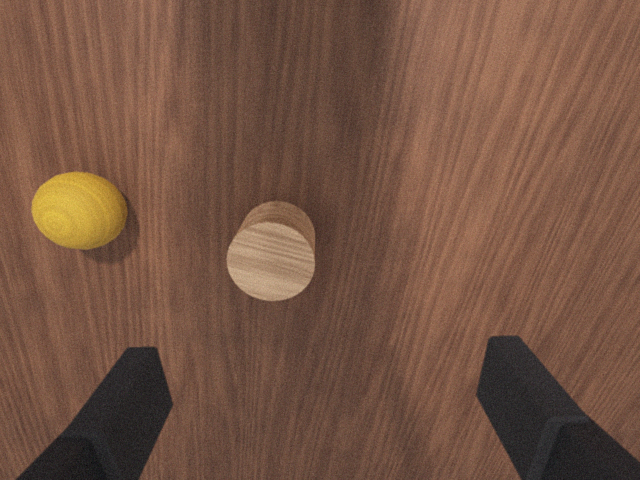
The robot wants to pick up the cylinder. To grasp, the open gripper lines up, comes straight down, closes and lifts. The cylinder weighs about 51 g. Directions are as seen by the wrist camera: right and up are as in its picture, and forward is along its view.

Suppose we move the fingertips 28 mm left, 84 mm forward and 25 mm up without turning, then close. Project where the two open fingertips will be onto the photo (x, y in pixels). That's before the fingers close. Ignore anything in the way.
(185, 269) and (356, 263)

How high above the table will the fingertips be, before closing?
50 mm

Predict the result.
The fingers miss it, and close on air.

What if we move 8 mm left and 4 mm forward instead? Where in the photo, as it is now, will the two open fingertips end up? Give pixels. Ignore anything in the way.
(147, 371) and (448, 361)

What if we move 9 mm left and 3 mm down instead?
(136, 387) and (451, 377)

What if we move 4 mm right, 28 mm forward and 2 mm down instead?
(210, 353) and (456, 345)

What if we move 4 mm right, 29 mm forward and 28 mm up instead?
(211, 275) and (454, 267)

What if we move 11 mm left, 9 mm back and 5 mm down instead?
(111, 410) and (457, 399)

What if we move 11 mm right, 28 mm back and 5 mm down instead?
(157, 454) and (594, 441)

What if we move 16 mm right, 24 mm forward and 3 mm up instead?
(239, 342) and (492, 334)
